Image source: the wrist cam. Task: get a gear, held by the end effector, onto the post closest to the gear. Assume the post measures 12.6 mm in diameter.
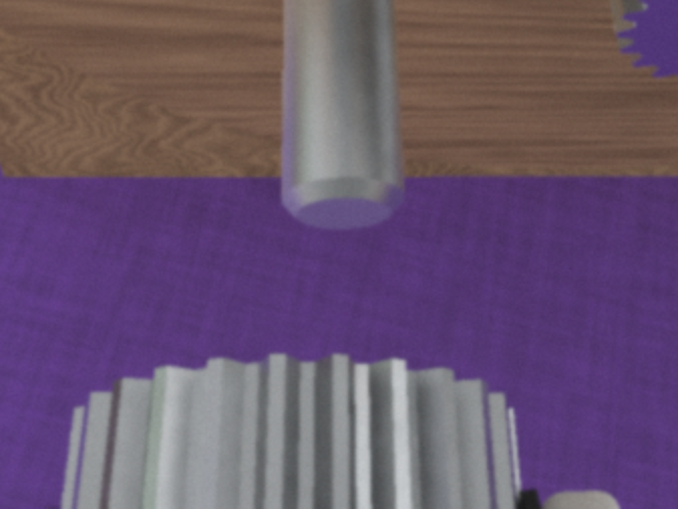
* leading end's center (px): (294, 421)
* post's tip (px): (343, 214)
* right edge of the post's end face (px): (390, 212)
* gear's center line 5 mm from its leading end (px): (293, 486)
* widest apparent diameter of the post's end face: 95 px
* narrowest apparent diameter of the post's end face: 31 px
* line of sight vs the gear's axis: 76°
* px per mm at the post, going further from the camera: 3.3
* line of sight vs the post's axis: 72°
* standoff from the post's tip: 19.3 mm
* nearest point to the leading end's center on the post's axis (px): (347, 430)
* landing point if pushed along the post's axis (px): (296, 197)
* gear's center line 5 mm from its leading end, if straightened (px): (294, 487)
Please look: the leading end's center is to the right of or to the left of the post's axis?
left
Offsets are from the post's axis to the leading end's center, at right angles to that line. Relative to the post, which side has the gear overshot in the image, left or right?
Left
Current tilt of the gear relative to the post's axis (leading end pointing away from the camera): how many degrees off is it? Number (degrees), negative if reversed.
3
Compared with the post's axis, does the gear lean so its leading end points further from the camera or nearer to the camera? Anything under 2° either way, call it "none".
further
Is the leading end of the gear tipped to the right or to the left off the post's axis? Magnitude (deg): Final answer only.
1° right
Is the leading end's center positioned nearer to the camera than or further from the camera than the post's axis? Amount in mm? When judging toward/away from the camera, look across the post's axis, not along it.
5.1 mm nearer
